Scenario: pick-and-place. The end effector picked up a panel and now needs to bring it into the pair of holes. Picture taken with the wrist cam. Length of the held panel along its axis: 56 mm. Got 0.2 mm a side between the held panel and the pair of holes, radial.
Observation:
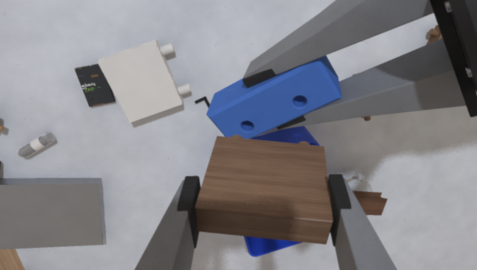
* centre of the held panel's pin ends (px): (270, 142)
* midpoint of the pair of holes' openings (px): (272, 114)
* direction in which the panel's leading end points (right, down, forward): [0.07, -0.57, 0.82]
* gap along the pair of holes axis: 20.6 mm
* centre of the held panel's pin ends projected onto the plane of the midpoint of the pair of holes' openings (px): (272, 120)
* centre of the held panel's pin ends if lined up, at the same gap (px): (270, 136)
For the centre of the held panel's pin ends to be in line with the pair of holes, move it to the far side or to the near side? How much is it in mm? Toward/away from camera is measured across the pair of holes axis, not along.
4.1 mm to the near side
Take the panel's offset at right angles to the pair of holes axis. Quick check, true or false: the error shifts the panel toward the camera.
False
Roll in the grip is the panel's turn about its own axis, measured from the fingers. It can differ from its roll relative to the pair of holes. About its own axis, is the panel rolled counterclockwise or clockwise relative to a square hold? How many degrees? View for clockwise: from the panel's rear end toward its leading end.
4° clockwise
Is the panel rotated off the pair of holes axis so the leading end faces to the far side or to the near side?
far side
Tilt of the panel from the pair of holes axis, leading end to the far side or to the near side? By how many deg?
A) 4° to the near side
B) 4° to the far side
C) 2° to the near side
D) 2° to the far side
D
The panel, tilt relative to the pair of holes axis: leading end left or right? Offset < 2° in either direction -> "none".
none
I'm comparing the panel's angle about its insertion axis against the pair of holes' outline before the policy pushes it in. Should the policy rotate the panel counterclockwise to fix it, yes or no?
Yes.
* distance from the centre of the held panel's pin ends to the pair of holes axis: 4.1 mm
